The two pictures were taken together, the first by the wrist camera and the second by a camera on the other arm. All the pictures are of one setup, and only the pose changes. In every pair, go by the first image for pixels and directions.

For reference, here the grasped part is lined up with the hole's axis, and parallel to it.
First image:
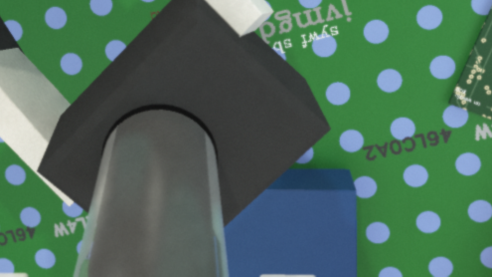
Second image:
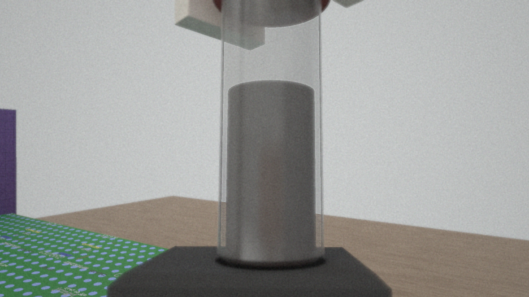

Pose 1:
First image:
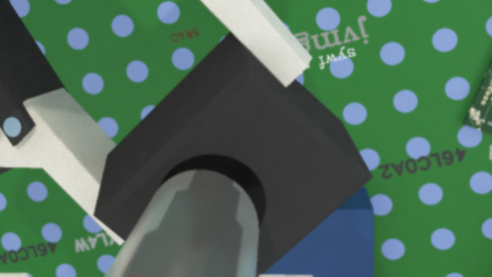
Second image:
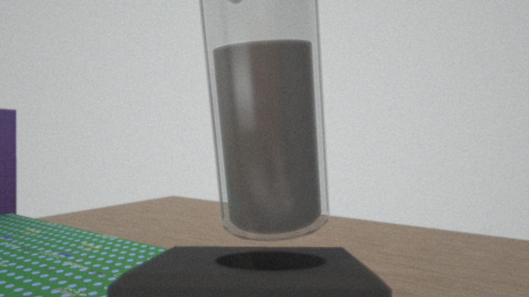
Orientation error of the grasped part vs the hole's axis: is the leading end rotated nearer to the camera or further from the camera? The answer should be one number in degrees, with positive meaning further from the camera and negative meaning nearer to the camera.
14
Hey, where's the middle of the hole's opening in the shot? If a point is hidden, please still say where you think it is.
(211, 204)
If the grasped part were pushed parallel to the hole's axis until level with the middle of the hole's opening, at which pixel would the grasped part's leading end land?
(201, 202)
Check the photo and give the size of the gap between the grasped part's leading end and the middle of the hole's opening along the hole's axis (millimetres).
7.6

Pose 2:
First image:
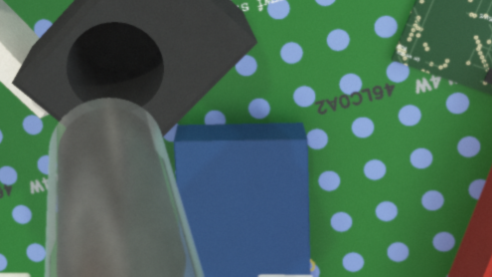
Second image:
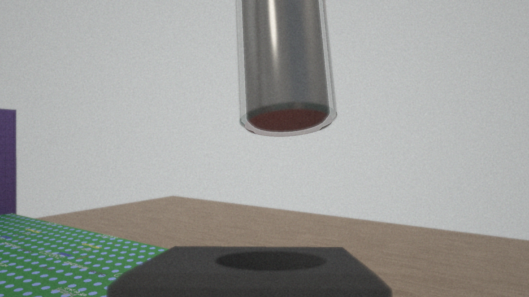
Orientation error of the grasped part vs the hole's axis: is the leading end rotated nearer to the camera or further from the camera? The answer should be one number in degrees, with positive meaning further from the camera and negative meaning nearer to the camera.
-1
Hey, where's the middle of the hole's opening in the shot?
(115, 68)
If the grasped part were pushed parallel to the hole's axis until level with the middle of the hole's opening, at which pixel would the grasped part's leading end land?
(115, 89)
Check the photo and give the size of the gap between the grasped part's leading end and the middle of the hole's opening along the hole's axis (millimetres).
28.4

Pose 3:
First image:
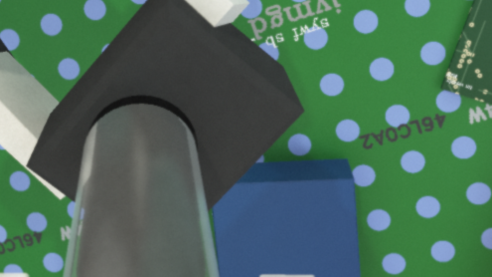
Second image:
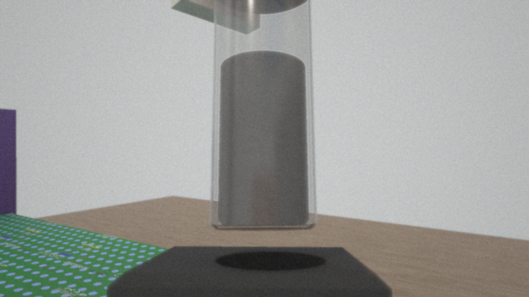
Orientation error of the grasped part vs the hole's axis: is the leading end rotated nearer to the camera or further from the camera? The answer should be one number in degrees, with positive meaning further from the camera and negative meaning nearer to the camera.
-2
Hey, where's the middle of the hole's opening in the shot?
(142, 147)
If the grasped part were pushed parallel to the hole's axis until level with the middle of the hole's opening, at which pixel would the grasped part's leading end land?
(141, 138)
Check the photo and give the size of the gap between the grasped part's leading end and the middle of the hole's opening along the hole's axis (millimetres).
6.2
